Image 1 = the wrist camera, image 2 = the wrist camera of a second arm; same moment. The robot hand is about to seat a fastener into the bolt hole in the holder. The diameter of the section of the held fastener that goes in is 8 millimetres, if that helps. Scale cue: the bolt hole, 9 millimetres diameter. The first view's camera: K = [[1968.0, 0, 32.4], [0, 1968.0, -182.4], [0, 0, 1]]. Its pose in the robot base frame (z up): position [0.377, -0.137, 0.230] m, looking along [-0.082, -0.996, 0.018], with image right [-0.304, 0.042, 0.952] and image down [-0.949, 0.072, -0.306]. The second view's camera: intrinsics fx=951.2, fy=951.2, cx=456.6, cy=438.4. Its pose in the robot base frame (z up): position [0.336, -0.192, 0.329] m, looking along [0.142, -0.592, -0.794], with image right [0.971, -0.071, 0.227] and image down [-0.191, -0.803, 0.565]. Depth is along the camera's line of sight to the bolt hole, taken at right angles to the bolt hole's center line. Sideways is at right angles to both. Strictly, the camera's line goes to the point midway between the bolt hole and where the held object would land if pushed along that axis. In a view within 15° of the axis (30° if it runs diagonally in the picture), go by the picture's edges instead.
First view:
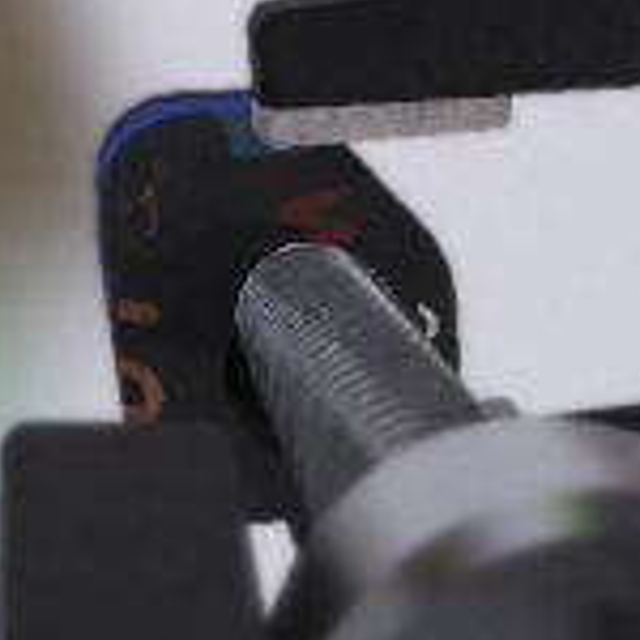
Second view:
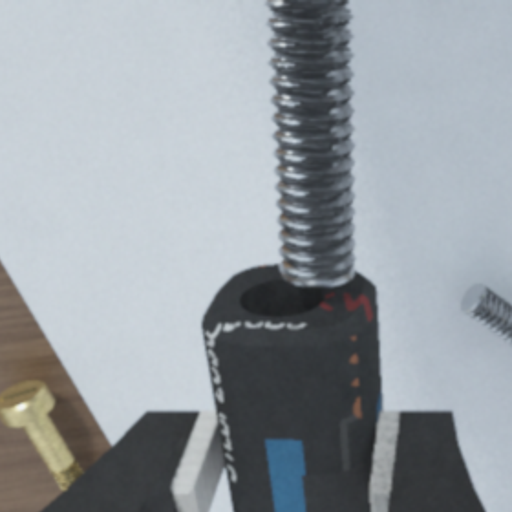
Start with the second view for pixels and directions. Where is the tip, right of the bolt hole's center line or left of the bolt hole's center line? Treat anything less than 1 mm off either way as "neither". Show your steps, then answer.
Tip at (318,274), bolt hole at (282,297)
Gap along the axis ≈ 2.7 mm
Pushed straight in, it lands at (320,297)
Its miss has a component of 37.1 px right
Scale that way ≈ 9.57 px/mm
Offset = 37.1 / 9.57 = 3.9 mm
Answer: right
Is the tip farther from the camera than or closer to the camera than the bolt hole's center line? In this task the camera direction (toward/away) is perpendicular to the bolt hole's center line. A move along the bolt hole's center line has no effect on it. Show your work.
The second view: tip at (318,274), bolt hole at (282,297)
The first view: tip at (310,315), bolt hole at (309,376)
Let g be the gap along the axis, d the offset away from the second view's camera, and s the offset to the right in the second view
s ≈ 3.9 mm
In the second view it looks 2.1 mm out along the axis: 0.9 g + 0.43 d - 0.01 s = 2.1
In the first view it looks 1.5 mm across the axis (right is positive): -0.98 d + 0.19 s = 1.5
Solving: g = 2.7 mm, d = -0.8 mm
Answer: closer
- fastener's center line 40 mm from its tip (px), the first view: (467,580)
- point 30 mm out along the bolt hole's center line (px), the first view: (421,605)
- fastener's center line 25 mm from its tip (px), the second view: (309,15)
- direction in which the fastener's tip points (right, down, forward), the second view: [-0.05, 0.83, 0.55]
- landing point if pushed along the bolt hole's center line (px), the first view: (303,302)
